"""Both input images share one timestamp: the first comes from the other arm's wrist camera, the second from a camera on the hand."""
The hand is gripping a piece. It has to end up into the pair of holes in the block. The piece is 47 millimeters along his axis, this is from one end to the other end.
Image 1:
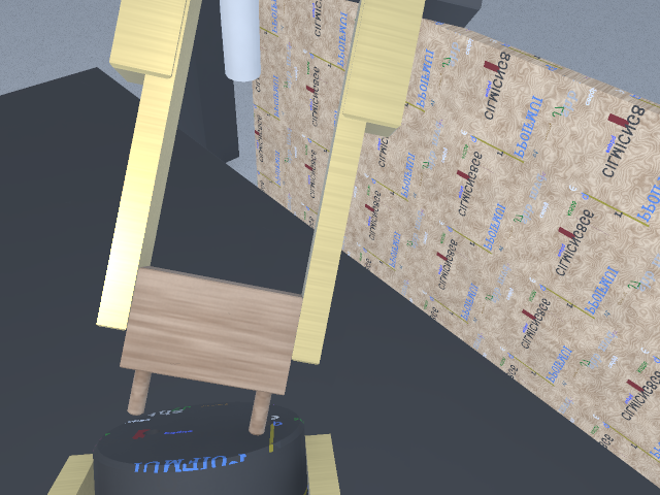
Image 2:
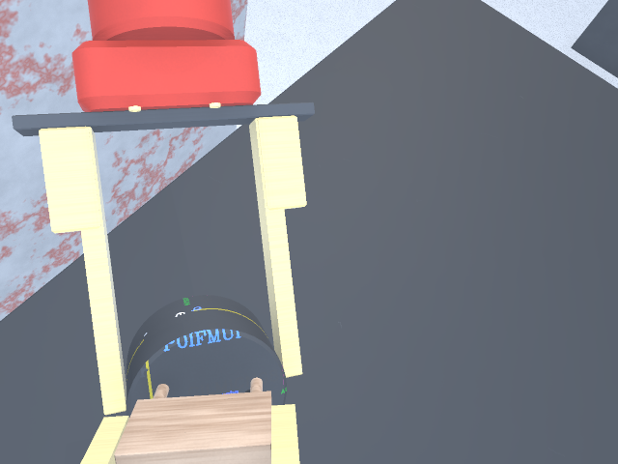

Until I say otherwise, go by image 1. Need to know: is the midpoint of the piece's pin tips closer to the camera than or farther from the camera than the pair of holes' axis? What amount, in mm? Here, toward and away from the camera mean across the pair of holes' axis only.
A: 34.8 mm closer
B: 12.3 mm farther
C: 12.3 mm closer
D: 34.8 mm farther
C

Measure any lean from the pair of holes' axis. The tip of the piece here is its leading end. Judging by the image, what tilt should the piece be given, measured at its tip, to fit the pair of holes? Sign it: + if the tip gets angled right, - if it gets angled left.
14°

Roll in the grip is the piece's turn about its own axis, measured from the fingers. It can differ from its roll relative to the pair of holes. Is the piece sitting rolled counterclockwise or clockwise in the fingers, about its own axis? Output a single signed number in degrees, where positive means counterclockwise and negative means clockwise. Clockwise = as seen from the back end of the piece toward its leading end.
0

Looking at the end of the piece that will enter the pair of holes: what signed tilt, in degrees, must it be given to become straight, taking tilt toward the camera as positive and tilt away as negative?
4°

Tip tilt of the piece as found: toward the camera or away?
As found, the tip is tilted 4° away from the camera.
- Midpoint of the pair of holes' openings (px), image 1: (209, 427)
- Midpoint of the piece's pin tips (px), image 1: (196, 423)
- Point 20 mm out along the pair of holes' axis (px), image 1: (206, 370)
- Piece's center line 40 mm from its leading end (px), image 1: (219, 303)
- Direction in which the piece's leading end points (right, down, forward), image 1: [-0.19, 0.98, 0.00]
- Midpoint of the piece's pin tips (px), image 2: (210, 385)
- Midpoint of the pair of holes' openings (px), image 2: (205, 404)
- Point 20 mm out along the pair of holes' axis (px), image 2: (212, 432)
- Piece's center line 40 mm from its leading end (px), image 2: (197, 447)
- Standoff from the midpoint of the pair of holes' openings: 5.5 mm
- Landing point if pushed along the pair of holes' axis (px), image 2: (208, 378)
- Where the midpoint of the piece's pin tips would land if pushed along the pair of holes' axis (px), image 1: (197, 440)

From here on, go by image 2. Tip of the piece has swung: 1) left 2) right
2

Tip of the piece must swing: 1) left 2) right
1

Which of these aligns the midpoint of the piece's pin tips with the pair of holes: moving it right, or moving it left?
Left

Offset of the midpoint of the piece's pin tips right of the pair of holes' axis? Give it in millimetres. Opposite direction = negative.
3.7
